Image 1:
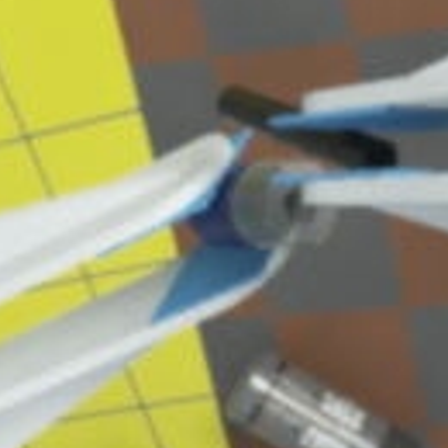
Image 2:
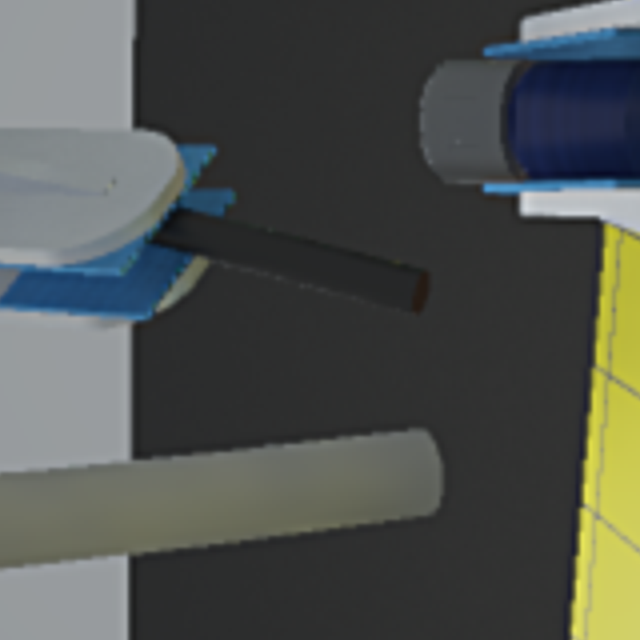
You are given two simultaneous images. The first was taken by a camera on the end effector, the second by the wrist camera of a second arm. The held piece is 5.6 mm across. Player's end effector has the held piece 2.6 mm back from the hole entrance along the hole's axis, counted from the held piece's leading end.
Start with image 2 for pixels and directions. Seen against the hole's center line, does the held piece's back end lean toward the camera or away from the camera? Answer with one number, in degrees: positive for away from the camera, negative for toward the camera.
-9.5
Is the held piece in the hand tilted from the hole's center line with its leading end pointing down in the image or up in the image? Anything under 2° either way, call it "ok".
Down
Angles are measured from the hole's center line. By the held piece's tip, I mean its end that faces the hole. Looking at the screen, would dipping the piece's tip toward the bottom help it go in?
No
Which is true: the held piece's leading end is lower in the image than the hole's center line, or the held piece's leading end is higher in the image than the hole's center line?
Lower
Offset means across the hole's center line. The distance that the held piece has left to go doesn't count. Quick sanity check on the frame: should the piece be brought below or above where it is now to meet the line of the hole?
Above
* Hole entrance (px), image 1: (301,203)
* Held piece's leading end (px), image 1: (232,103)
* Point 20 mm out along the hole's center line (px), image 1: (375,201)
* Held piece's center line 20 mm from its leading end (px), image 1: (303,131)
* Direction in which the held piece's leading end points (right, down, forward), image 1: [-0.51, -0.27, 0.82]
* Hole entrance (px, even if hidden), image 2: (448,122)
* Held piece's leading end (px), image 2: (421,293)
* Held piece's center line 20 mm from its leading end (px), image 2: (271,253)
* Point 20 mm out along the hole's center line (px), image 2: (305,122)
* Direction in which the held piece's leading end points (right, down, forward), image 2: [0.92, 0.23, -0.31]
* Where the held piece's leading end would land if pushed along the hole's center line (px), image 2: (440,294)
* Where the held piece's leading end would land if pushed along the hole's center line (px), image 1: (224,105)
